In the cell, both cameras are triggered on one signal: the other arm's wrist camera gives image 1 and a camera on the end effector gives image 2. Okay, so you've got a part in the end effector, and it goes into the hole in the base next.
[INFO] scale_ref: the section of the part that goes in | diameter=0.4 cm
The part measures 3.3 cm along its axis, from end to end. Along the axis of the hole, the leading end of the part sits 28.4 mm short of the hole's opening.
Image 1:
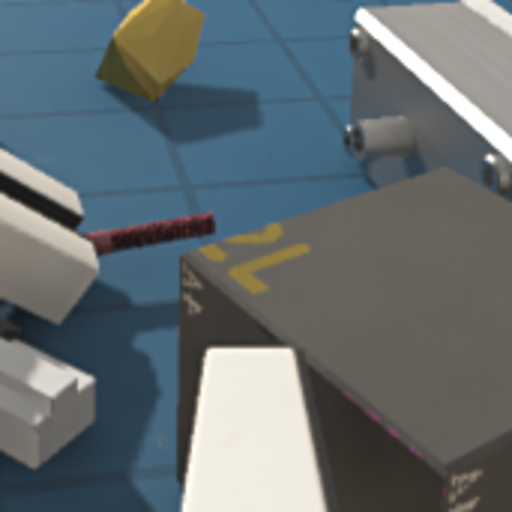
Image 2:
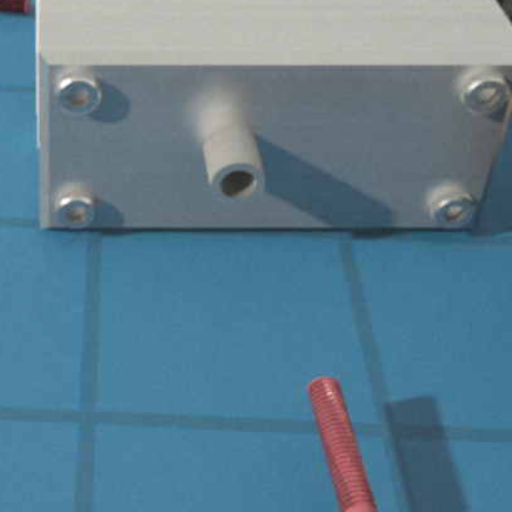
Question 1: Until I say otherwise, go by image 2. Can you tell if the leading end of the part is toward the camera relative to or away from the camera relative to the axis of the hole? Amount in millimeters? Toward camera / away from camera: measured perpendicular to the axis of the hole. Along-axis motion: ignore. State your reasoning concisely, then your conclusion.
Image 2: leading end at [322, 386], hole at [238, 184]
Image 1: leading end at [212, 223], hole at [357, 141]
Let g be the gap along the axis, d the offset away from image 2's camera, and s the offset to the right in image 2
s ≈ 4.5 mm
In image 2 it looks 26.0 mm out along the axis: 0.63 g + 0.78 d - 0.02 s = 26.0
In image 1 it looks 25.7 mm out along the axis: 0.94 g + 0.06 d - 0.34 s = 25.7
Solving: g = 28.3 mm, d = 10.6 mm
So: away, 10.6 mm
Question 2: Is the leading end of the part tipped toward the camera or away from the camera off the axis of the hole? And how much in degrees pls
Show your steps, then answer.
If it were straight, the part would be seen about 50° from end-on
It's seen about 53° from end-on
Its back end leans 53 - 50 = 3° away from the camera, so its leading end points toward the camera
So: toward, 3°
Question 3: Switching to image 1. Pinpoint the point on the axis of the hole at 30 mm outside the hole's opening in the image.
[194, 157]
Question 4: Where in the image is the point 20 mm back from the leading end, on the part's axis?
[95, 244]
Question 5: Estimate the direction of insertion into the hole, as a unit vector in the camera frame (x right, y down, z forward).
[0.97, -0.05, 0.25]
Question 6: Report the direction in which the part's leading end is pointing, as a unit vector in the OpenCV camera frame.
[0.96, -0.11, 0.27]
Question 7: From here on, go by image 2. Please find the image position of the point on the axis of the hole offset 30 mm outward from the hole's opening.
[273, 344]
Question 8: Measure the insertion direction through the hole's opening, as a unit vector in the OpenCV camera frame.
[0.00, -0.59, 0.81]
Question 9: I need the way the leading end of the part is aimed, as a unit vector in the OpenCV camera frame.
[-0.04, -0.63, 0.77]
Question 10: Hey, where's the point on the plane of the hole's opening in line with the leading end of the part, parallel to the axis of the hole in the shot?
[283, 233]
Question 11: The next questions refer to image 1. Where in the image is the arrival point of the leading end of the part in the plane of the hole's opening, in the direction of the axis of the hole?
[370, 205]
